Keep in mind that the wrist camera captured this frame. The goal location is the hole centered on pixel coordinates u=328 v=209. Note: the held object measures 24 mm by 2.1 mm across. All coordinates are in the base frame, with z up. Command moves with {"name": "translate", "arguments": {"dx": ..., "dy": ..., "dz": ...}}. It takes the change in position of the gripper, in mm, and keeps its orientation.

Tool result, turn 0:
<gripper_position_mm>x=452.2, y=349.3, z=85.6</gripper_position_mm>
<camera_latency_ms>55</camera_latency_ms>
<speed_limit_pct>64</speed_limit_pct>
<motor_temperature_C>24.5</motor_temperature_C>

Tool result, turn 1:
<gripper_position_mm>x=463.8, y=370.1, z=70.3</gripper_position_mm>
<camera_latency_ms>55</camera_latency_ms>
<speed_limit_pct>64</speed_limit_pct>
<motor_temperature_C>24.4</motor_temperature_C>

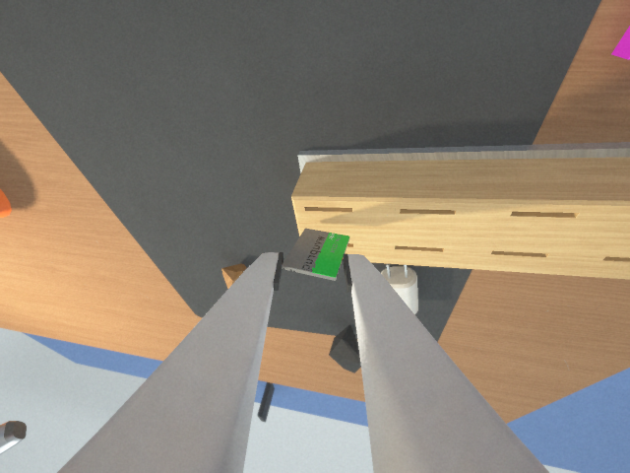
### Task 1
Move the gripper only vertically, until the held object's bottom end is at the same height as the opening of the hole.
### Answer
{"name": "translate", "arguments": {"dx": 0.0, "dy": 0.0, "dz": -6.0}}

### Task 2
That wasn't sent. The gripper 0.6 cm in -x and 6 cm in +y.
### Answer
{"name": "translate", "arguments": {"dx": -6.0, "dy": 60.0, "dz": 0.0}}

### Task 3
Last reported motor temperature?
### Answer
24.4 C
